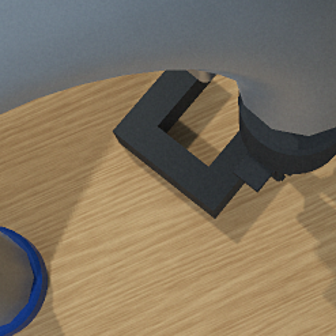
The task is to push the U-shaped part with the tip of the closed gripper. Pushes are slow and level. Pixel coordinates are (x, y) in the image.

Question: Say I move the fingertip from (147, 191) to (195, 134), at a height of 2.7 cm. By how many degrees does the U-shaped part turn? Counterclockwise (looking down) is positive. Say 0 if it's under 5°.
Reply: 0
